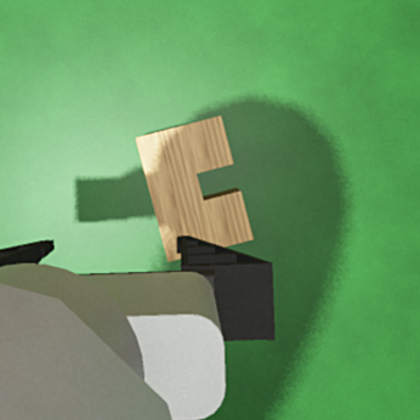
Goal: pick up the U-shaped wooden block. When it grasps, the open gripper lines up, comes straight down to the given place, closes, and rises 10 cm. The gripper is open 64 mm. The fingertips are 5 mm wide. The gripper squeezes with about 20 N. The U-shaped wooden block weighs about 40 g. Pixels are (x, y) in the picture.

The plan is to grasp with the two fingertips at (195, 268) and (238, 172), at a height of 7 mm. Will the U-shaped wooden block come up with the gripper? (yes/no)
yes
